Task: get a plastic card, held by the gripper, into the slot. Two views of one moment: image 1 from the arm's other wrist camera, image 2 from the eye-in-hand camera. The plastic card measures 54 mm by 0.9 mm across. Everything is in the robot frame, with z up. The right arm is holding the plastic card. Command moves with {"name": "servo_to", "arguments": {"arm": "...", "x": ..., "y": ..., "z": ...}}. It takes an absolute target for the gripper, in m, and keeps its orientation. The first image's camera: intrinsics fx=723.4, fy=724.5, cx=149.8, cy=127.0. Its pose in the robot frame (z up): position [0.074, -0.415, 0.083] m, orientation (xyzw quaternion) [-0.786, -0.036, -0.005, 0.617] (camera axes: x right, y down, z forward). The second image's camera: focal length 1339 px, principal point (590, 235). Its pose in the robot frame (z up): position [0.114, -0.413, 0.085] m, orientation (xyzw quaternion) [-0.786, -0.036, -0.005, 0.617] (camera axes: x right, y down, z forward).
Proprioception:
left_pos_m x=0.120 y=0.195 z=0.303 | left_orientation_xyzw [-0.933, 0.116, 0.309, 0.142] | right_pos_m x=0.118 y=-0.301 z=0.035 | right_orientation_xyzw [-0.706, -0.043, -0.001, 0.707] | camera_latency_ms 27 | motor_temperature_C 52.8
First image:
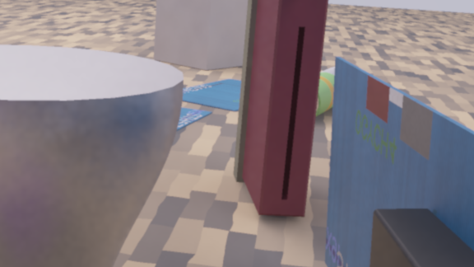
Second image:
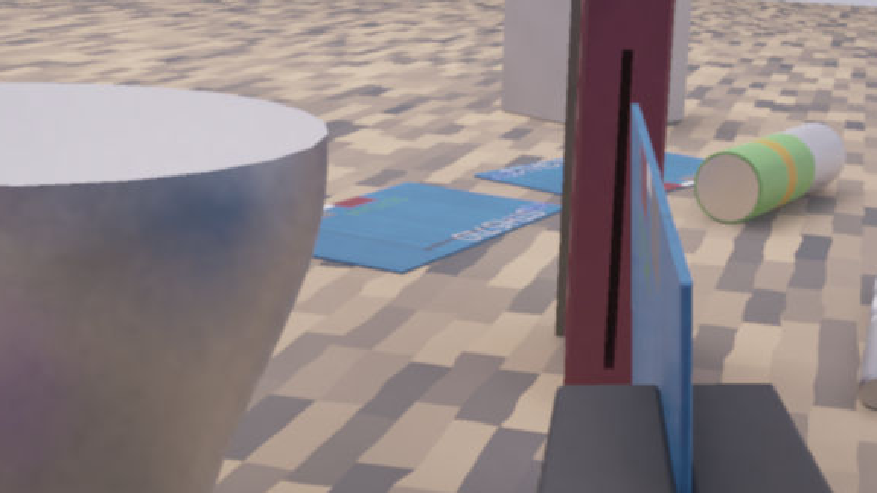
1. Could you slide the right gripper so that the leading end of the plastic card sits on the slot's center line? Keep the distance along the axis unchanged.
{"name": "servo_to", "arguments": {"arm": "right", "x": 0.117, "y": -0.301, "z": 0.037}}
